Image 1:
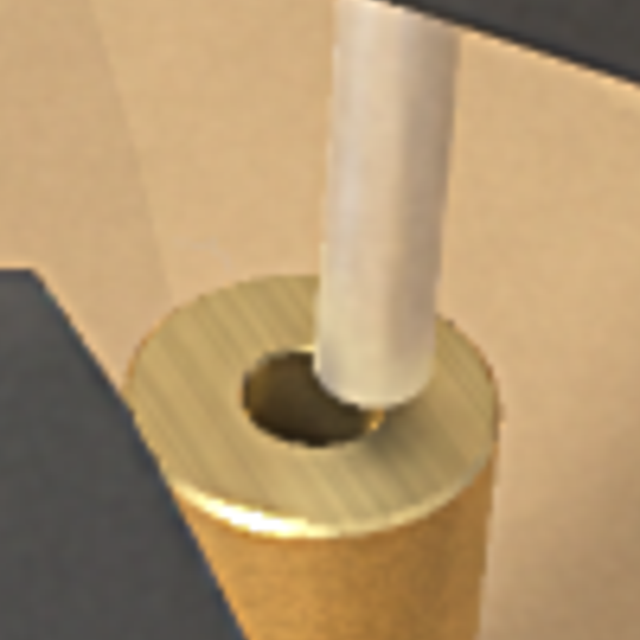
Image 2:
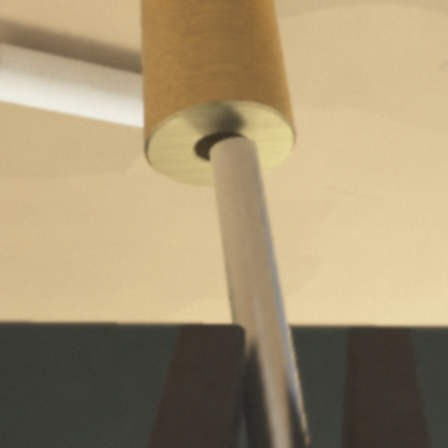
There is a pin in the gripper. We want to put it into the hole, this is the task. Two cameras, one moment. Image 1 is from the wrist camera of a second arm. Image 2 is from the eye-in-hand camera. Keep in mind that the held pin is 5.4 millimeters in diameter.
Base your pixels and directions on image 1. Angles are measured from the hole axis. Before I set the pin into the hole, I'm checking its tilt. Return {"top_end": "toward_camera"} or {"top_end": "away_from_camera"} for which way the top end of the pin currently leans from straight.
{"top_end": "toward_camera"}
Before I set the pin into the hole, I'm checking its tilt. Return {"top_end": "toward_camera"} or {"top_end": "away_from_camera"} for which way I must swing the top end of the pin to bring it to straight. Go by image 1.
{"top_end": "away_from_camera"}
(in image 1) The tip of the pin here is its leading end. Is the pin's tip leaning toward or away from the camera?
It's leaning away from the camera.
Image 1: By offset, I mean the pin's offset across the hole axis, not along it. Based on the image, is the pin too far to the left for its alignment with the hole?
No
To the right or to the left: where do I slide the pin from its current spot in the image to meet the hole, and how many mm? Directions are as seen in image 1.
To the left, 2.6 mm
